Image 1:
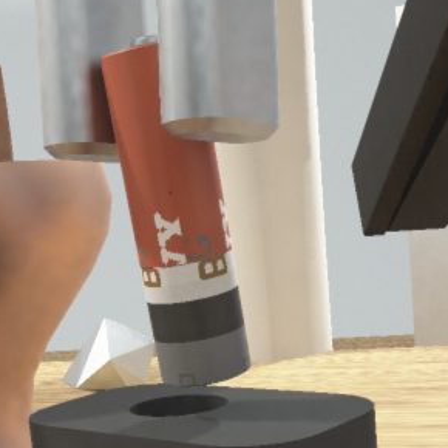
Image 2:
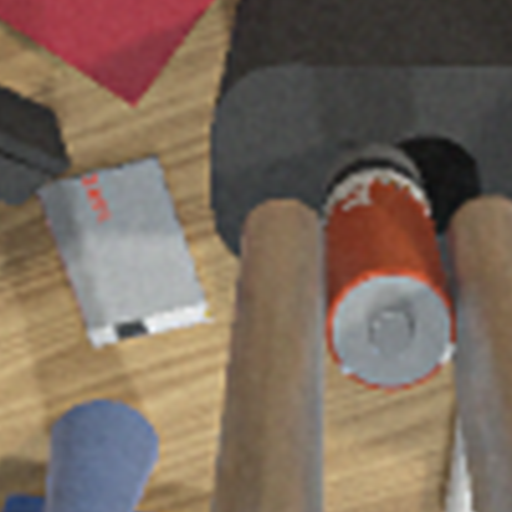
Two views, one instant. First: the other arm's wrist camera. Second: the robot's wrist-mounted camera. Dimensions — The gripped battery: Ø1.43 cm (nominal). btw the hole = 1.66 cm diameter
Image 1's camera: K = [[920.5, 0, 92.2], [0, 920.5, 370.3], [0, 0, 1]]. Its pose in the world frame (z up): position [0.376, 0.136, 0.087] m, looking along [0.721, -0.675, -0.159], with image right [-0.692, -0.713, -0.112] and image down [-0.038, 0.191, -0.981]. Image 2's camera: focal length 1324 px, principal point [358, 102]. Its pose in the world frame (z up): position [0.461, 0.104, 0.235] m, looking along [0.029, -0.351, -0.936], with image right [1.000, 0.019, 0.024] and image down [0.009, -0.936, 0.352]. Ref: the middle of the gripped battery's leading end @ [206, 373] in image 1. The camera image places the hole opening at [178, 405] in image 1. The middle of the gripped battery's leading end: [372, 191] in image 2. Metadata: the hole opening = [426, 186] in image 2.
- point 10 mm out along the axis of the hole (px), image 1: [172, 346]
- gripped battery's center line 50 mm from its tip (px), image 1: [147, 46]
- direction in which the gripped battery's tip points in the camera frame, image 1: [0.20, 0.95, 0.24]
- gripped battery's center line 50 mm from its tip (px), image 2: [391, 331]
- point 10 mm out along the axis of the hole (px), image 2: [431, 215]
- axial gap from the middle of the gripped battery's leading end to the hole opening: 0.006 m
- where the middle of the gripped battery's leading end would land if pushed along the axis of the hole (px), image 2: [371, 174]
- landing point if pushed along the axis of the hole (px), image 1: [210, 411]
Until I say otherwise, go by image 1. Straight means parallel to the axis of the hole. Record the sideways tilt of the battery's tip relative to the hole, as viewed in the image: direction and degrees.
Right, 5°
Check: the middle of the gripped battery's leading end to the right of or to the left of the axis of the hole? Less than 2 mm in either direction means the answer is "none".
right
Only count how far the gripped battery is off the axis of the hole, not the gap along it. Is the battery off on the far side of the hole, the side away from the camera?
No
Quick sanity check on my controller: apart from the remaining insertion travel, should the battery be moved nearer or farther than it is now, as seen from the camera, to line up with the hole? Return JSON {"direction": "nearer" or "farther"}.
{"direction": "farther"}
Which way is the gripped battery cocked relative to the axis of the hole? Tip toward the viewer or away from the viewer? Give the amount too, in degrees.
away, 5°
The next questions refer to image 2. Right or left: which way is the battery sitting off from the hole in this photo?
left
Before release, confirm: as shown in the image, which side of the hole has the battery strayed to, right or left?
Left
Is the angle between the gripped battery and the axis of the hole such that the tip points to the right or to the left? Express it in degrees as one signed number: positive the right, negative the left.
-1
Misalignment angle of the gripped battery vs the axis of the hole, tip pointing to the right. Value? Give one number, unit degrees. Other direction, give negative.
-1
